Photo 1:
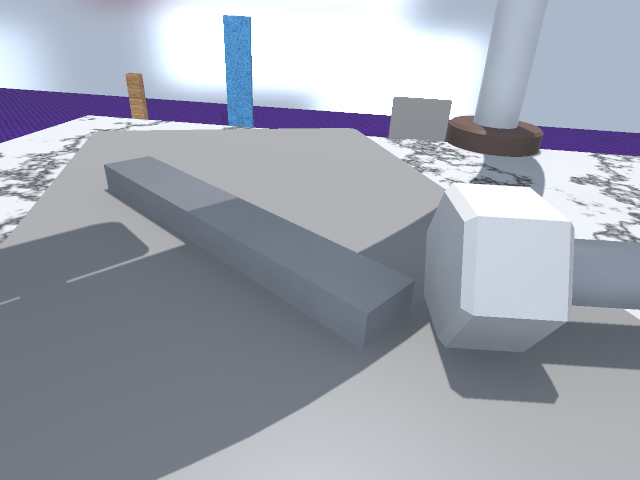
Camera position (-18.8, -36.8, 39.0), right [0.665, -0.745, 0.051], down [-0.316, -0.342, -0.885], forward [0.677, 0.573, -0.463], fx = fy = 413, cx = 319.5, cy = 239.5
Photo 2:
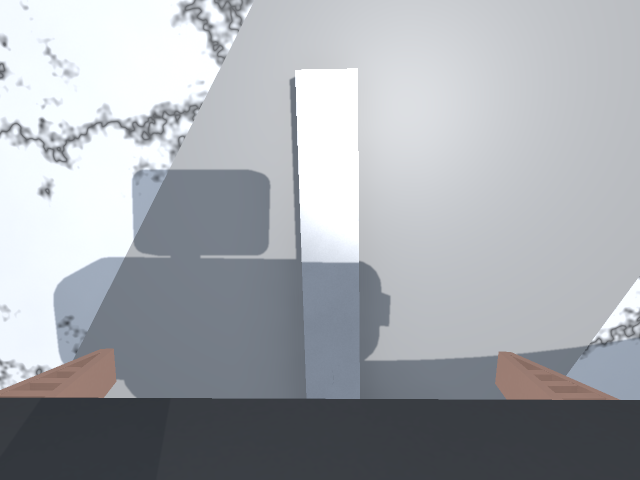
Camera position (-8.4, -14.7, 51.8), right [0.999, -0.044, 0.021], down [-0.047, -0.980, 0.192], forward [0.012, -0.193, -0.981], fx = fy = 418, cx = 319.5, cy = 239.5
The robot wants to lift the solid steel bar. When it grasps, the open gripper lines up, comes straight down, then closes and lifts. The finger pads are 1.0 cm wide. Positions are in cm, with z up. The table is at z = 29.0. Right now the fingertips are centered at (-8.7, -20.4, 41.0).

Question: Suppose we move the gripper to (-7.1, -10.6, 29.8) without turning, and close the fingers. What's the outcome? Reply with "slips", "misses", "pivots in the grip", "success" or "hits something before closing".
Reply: pivots in the grip

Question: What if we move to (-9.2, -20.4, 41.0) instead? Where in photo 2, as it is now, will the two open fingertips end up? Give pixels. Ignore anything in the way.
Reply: (97, 366) and (480, 368)

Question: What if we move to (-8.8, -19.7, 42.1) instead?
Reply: (85, 359) and (512, 362)

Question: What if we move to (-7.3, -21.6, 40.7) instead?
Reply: (174, 396) and (539, 398)

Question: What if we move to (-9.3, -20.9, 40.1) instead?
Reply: (112, 367) and (465, 369)

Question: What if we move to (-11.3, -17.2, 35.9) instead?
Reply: (97, 226) and (376, 230)

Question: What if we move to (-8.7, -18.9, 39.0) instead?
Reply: (137, 289) and (471, 292)
